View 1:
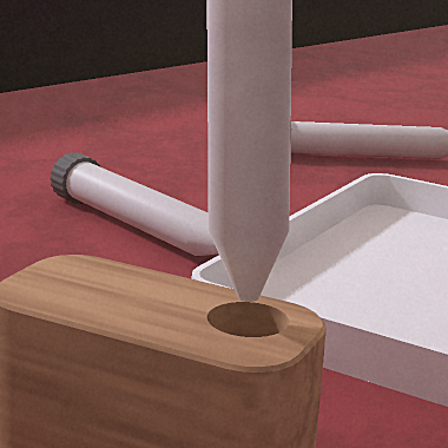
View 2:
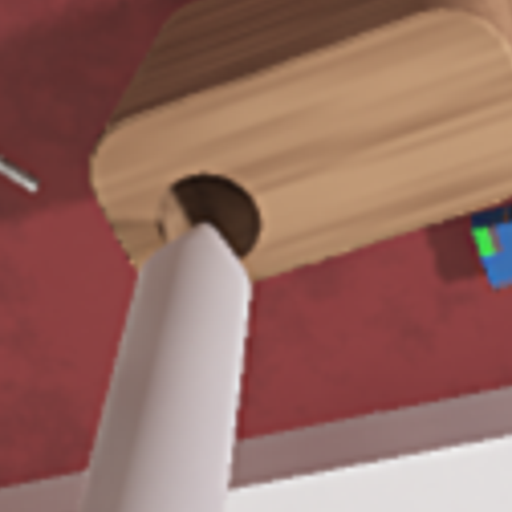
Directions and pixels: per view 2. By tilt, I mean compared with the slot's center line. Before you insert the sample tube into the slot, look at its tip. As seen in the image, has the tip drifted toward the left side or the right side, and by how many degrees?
The left side, 5 degrees

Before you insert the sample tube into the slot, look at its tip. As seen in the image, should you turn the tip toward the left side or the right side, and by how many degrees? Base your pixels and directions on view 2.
The right side, 5 degrees
